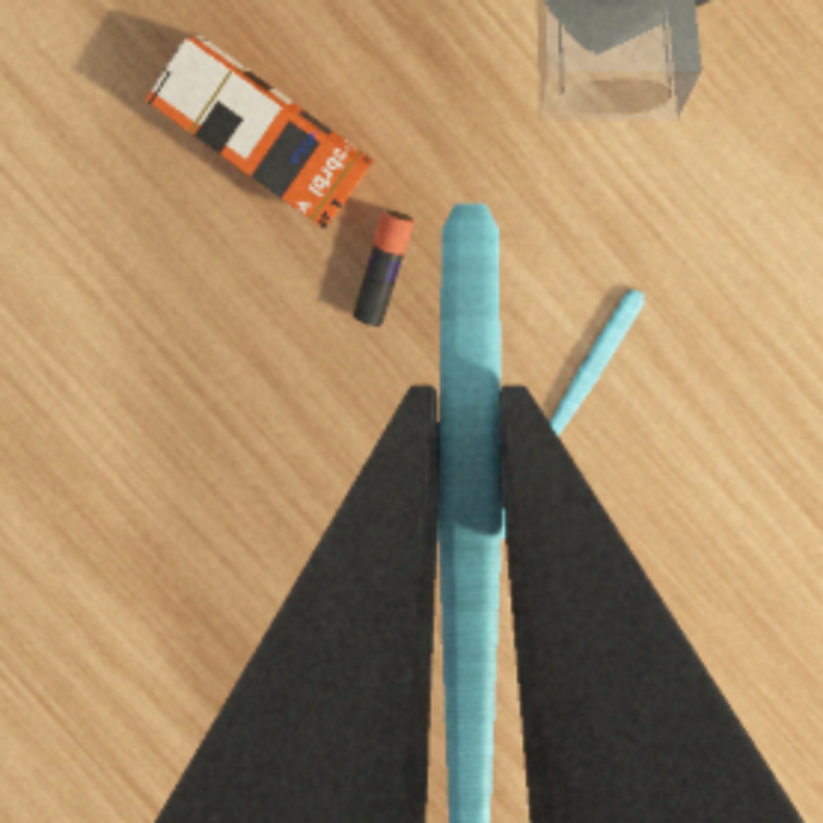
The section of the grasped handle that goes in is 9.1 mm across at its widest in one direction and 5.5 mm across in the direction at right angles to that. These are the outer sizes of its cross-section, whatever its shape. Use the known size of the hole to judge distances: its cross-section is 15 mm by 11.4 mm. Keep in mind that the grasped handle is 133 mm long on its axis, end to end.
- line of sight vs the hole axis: 65°
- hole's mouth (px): (615, 97)
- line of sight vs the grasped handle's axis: 72°
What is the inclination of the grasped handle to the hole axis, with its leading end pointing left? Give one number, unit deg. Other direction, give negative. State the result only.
0
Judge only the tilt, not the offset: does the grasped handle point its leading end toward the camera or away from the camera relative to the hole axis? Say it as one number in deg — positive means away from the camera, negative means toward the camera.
0
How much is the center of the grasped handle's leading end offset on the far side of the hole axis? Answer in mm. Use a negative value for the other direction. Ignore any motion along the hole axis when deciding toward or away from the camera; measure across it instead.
+22
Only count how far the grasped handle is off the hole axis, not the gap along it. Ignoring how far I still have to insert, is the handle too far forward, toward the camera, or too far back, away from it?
It's too far back.
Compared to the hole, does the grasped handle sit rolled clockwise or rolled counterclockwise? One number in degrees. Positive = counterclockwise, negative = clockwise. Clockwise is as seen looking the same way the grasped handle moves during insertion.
0
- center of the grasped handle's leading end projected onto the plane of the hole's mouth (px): (470, 157)
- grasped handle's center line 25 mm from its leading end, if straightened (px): (469, 365)
